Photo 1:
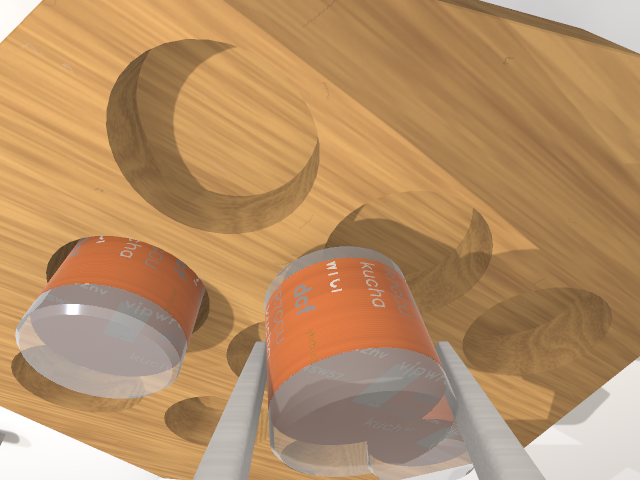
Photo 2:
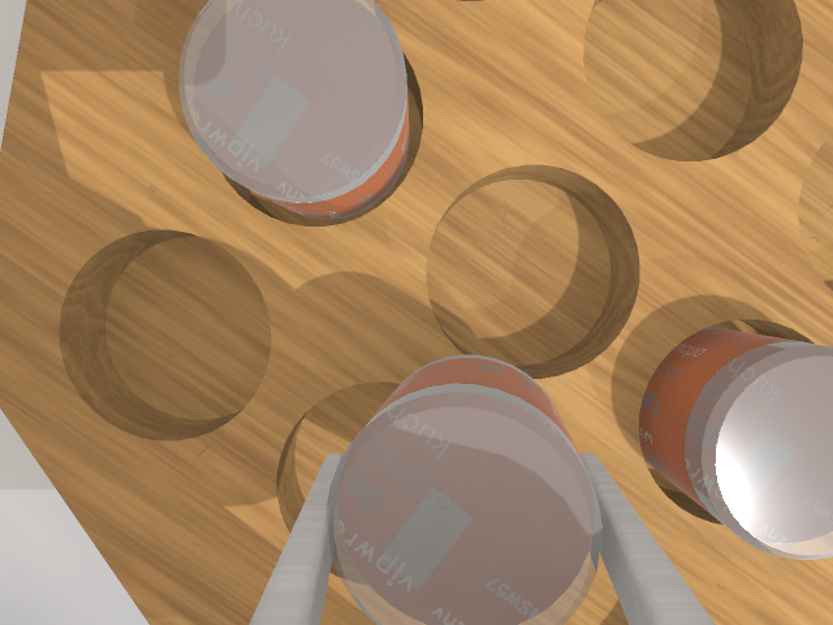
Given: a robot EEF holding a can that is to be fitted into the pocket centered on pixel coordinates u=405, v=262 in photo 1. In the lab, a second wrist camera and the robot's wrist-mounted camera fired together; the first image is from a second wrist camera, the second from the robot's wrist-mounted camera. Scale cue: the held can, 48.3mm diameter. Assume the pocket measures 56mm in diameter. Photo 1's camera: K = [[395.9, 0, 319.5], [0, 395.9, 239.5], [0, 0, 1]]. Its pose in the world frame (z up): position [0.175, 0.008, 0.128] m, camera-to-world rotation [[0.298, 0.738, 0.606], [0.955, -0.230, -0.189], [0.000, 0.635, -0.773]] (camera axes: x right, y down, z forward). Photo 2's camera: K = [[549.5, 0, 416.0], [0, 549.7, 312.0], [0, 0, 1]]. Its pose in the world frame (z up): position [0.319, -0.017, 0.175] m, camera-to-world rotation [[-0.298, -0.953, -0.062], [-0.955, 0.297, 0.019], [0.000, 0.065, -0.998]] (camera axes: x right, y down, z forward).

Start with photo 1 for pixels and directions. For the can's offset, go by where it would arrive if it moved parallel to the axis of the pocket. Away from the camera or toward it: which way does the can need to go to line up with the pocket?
toward
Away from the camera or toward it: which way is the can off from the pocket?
away
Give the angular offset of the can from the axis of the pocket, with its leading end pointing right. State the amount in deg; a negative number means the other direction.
-8
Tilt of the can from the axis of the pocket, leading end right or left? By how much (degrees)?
8° left
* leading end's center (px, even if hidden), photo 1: [335, 296]
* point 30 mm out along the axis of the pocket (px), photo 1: [424, 336]
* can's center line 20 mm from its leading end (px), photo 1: [346, 344]
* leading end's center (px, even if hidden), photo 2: [469, 446]
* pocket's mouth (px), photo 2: [380, 485]
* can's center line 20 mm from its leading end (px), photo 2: [466, 474]
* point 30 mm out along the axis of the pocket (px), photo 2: [371, 538]
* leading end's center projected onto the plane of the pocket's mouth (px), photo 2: [468, 441]
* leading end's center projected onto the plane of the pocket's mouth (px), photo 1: [334, 287]
